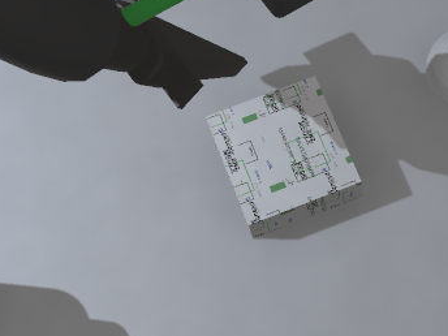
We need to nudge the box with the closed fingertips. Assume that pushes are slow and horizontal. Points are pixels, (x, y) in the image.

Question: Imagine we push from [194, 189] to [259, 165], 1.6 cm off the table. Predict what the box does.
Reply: It slides along with almost no turn.
